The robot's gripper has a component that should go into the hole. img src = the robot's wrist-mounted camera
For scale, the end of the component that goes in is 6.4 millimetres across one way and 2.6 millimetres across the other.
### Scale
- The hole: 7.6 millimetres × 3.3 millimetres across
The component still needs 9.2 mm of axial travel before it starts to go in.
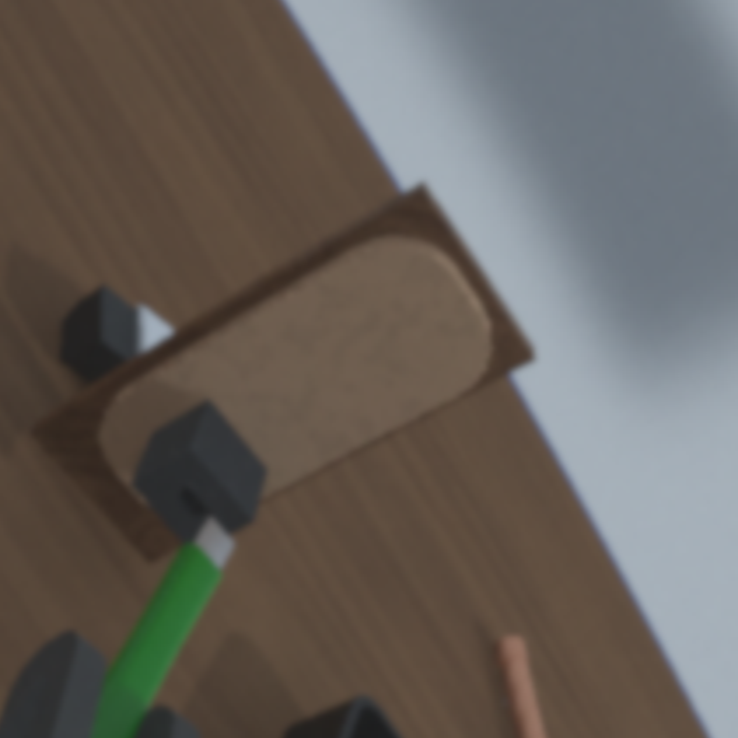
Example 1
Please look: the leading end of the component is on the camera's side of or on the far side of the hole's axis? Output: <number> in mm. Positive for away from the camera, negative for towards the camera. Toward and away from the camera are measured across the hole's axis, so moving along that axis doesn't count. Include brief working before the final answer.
Leading end at x=217, y=533, hole at x=192, y=503
Gap along the axis ≈ 9.2 mm
Pushed straight in, it lands at x=226, y=503
Its miss has a component of 9.9 px towards the camera
Scale that way ≈ 4.4 px/mm
Offset = 9.9 / 4.4 = 2.2 mm
Final answer: -2.2
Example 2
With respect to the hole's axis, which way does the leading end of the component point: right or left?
right
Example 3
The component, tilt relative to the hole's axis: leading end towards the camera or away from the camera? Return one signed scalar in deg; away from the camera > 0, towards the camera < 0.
11
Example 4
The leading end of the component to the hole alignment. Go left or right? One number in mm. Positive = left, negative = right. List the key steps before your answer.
Leading end at x=217, y=533, hole at x=192, y=503
Gap along the axis ≈ 9.2 mm
Pushed straight in, it lands at x=226, y=503
Its miss has a component of 32.6 px right
Scale that way ≈ 5.49 px/mm
Offset = 32.6 / 5.49 = 5.9 mm
Final answer: 5.9
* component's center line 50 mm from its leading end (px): x=133, y=679
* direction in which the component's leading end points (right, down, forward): [0.09, -0.44, 0.89]
